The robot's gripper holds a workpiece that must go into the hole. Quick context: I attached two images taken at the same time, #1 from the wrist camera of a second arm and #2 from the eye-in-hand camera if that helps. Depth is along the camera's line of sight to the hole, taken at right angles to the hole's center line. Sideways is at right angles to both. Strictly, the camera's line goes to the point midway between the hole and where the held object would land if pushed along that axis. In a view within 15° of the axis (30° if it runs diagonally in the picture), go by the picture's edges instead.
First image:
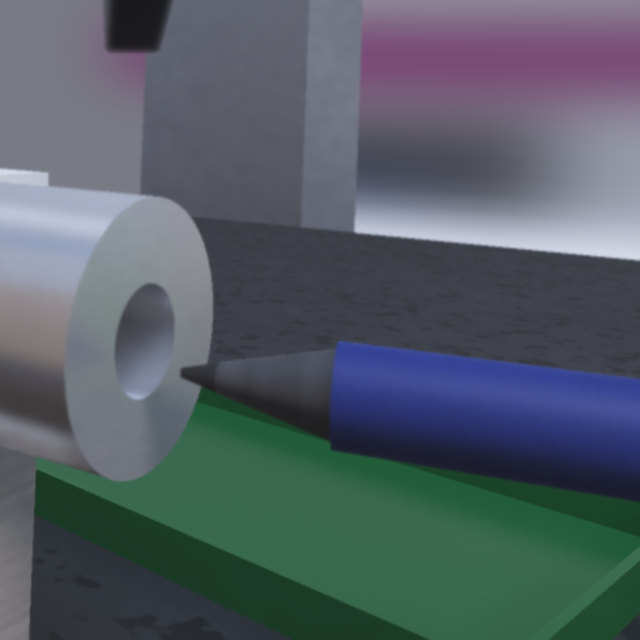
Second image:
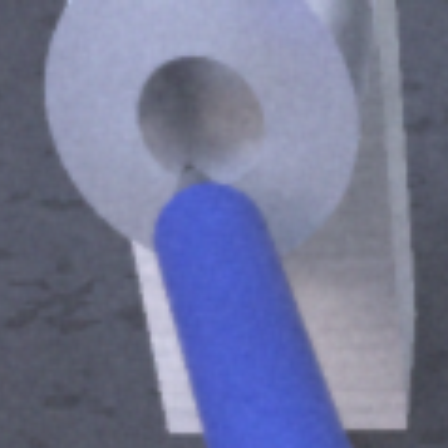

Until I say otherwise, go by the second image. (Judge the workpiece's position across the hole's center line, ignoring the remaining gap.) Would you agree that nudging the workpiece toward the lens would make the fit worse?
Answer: No

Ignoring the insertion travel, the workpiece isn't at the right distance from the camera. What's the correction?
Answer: Bring it closer to the camera.
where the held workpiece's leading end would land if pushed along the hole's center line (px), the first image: (140, 363)
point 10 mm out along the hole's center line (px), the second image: (192, 152)
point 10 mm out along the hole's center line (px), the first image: (202, 351)

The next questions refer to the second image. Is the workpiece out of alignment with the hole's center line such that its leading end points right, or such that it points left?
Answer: left

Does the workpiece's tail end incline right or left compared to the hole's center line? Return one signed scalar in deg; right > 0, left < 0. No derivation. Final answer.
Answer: +13.8
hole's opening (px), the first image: (146, 340)
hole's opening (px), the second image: (201, 123)
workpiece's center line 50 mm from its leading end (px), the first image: (546, 426)
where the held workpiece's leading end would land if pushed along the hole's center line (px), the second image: (195, 147)
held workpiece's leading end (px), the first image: (181, 372)

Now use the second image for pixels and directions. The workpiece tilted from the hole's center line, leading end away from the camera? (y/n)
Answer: yes

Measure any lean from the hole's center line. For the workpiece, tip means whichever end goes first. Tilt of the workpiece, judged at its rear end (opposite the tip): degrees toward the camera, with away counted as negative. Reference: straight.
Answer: 6.4°
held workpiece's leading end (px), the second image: (188, 169)
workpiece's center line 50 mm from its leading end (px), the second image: (243, 340)

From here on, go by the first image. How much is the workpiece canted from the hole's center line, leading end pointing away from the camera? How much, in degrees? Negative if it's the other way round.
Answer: -14.8

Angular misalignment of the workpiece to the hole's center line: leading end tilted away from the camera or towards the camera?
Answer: towards
